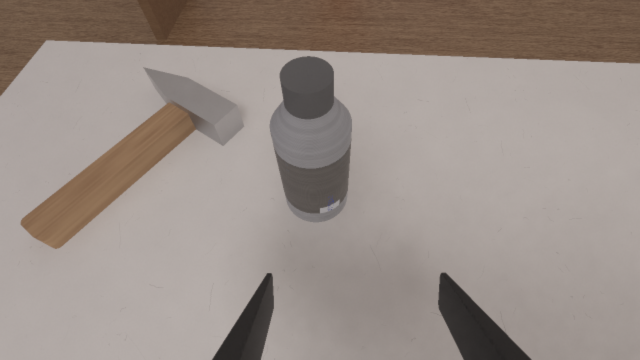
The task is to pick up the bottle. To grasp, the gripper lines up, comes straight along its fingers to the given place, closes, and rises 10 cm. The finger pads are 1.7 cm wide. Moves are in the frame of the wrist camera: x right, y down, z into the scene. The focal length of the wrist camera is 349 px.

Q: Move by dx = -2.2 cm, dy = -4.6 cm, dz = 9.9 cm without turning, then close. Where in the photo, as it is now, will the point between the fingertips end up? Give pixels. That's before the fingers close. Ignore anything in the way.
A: (311, 181)

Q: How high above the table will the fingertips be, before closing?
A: 3.4 cm

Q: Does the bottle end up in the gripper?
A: Yes

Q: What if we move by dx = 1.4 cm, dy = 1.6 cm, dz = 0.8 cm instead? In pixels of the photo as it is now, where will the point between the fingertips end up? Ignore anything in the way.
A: (385, 319)

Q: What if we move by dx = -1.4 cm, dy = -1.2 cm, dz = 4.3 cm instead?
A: (321, 244)

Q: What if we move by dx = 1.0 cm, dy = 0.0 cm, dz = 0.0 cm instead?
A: (377, 289)

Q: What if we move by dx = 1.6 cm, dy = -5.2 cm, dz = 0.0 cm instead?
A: (393, 169)
